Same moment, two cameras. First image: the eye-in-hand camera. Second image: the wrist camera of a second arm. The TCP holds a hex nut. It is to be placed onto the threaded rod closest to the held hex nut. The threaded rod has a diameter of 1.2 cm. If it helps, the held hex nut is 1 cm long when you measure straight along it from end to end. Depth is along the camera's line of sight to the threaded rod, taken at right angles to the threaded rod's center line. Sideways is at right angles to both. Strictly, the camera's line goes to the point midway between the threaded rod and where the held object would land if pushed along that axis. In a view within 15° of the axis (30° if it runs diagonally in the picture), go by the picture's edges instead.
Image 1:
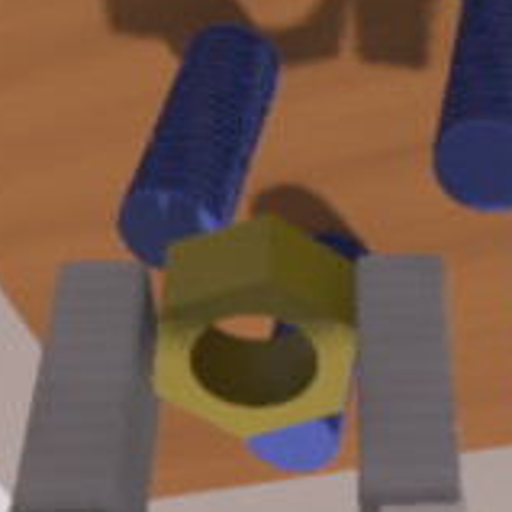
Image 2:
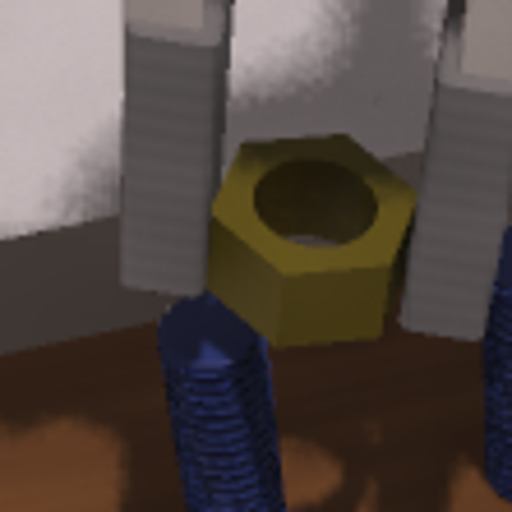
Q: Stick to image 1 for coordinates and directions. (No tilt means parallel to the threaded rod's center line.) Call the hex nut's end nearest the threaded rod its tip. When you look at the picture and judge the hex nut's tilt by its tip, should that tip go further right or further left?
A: The tip should go further right.
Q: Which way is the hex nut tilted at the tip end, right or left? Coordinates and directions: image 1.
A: Left
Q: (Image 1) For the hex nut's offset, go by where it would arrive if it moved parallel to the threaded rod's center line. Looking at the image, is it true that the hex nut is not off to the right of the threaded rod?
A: No
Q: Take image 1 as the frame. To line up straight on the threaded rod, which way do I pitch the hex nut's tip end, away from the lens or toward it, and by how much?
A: Toward the lens, 3°
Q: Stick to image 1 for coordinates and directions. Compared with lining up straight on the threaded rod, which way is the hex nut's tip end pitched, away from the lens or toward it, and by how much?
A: Away from the lens, 3°
